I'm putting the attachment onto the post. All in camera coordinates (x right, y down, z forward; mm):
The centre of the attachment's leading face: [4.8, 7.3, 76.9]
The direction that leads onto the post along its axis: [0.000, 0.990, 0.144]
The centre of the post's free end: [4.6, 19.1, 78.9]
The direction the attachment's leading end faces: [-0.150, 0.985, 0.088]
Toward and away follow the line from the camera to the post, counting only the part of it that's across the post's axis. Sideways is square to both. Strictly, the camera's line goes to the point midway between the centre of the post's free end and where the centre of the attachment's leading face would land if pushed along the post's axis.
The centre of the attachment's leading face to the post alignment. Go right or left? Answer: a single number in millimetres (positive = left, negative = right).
0.2

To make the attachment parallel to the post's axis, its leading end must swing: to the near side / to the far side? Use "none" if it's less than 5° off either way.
none

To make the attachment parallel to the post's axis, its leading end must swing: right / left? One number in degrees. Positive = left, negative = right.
-8

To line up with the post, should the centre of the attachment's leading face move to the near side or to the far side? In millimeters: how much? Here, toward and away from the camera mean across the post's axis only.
Far side, 0.3 mm
